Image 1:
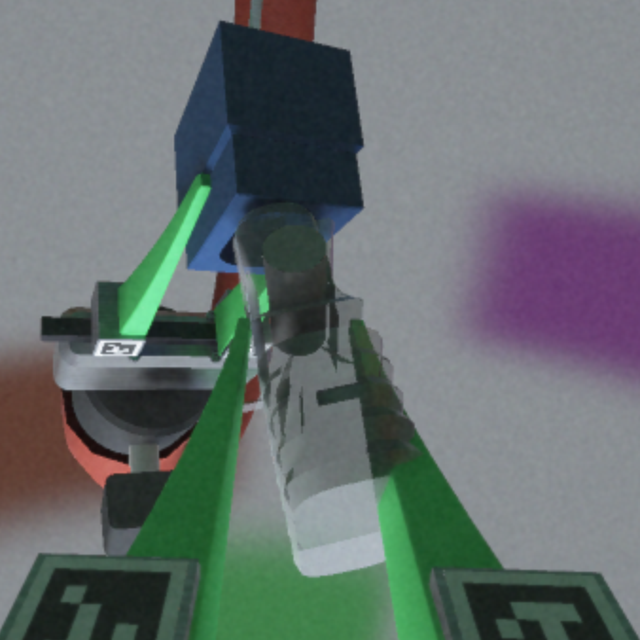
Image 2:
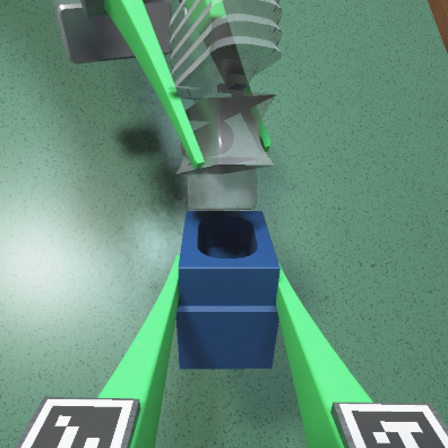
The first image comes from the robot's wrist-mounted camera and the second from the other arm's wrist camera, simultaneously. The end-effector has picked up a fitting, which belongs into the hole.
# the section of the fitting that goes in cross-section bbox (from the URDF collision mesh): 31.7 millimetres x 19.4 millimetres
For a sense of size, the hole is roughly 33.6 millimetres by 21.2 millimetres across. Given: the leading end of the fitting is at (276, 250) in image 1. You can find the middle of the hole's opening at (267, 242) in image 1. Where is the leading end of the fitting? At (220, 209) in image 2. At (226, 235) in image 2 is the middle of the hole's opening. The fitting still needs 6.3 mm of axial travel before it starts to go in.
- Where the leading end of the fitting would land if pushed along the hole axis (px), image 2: (220, 224)
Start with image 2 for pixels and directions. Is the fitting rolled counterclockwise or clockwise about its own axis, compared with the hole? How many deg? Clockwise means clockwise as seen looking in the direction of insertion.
23 deg counterclockwise
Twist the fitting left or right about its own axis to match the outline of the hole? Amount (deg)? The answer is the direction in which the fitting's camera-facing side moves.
23 deg left
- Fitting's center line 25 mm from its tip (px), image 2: (219, 139)
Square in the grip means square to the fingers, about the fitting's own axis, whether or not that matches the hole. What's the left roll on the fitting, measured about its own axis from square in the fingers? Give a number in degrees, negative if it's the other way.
-4
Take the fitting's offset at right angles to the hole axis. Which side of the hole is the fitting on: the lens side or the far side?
the far side
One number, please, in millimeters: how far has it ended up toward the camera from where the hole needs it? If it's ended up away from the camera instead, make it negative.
-9 mm
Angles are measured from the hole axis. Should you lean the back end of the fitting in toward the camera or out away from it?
toward
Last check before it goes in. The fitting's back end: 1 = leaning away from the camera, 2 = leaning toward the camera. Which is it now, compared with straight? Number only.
1
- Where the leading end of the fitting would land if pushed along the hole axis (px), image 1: (273, 226)
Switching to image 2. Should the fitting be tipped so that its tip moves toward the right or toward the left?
Its tip should move toward the left.
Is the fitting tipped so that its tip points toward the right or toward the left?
Its tip points toward the right.
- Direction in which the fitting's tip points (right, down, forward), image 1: [-0.19, -0.80, 0.58]
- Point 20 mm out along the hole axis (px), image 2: (228, 181)
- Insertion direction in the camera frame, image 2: [0.00, 0.84, 0.55]
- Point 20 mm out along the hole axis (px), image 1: (274, 314)
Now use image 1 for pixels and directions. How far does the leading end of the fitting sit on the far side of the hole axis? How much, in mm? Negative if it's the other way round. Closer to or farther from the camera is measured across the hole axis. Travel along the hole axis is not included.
-9
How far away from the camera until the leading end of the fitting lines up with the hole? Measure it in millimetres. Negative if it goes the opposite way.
9
